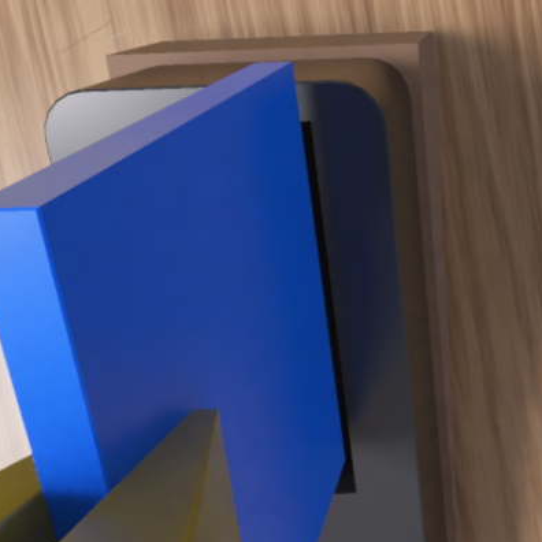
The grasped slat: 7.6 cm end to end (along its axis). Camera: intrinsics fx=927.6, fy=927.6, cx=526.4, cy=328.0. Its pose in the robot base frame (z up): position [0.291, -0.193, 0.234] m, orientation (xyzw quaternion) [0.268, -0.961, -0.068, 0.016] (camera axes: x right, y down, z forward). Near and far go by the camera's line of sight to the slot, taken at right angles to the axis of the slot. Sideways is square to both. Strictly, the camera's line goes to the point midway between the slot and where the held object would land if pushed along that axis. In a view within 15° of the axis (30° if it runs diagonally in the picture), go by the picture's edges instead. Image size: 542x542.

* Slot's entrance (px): [316, 322]
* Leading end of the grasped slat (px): [304, 278]
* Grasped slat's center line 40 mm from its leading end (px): [230, 396]
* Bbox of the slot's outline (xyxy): [270, 120, 356, 494]
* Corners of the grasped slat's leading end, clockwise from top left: [255, 62], [292, 61], [345, 459], [314, 460]
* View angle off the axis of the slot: 25 degrees
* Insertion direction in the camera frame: [0.00, -0.38, 0.93]
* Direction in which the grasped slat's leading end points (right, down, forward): [0.00, -0.40, 0.92]
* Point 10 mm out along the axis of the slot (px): [303, 346]
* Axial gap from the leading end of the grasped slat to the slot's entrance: 6.8 mm
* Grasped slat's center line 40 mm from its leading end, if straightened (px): [229, 390]
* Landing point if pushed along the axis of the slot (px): [313, 264]
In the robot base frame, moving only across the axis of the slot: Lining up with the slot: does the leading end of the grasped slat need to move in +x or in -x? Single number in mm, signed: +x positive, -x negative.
-4.8
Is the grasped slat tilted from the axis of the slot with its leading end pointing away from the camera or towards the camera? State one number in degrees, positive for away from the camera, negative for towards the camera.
-1
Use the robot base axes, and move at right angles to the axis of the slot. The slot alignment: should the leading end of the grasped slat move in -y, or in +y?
+y
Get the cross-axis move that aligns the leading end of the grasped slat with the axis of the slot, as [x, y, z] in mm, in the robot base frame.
[-4.8, 8.6, -2.5]
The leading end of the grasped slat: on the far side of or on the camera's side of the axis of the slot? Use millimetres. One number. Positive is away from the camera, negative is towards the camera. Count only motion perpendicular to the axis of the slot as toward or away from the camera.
-8.7
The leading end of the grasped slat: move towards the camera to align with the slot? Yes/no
No
